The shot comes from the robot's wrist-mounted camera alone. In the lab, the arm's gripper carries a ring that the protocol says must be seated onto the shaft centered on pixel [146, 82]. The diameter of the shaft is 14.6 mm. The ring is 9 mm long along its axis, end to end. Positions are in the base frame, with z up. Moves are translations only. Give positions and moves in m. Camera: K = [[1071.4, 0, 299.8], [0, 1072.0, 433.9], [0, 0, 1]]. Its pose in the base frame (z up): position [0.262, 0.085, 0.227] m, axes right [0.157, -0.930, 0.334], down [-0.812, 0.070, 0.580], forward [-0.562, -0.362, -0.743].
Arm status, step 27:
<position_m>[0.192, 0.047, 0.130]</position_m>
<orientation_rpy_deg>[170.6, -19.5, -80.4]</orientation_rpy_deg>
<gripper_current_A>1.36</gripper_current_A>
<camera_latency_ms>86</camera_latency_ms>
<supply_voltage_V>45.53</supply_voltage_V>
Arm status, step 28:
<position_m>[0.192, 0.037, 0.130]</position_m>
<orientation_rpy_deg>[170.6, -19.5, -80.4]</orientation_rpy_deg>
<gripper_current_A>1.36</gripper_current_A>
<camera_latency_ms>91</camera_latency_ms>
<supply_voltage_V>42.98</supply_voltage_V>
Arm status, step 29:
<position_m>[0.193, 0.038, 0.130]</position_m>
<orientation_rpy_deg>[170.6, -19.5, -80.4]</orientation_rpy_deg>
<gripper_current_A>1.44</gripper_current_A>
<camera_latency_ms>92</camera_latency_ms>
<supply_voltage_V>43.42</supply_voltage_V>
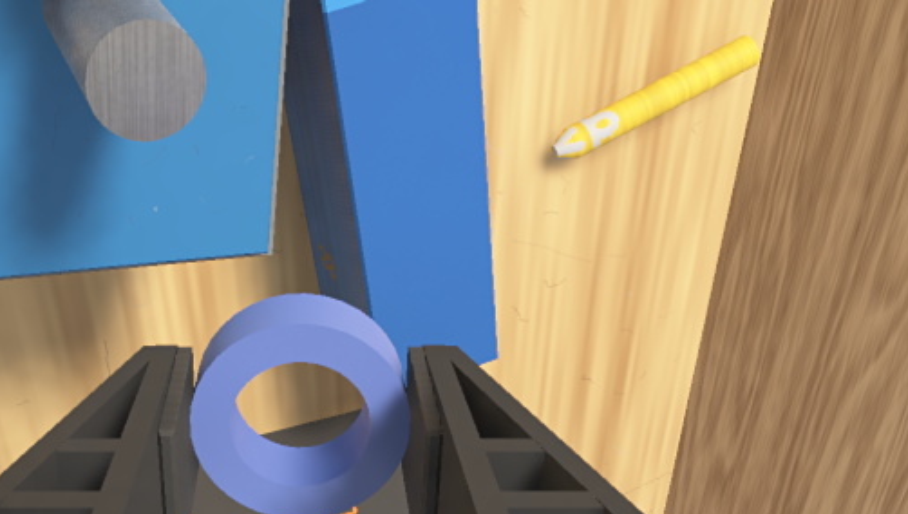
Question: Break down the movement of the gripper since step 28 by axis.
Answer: [0.001, 0.001, 0.000]
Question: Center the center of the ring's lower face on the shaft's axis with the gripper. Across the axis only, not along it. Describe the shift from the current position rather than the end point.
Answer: [0.028, 0.016, 0.000]
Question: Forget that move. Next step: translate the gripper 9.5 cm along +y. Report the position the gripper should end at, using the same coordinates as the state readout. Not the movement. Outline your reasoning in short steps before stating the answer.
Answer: Now at [0.193, 0.038, 0.130]
Move by [0.000, 0.095, 0.000]
x: 0.193 + 0.000 = 0.193
y: 0.038 + 0.095 = 0.133
z: 0.130 + 0.000 = 0.130
Answer: [0.193, 0.133, 0.130]
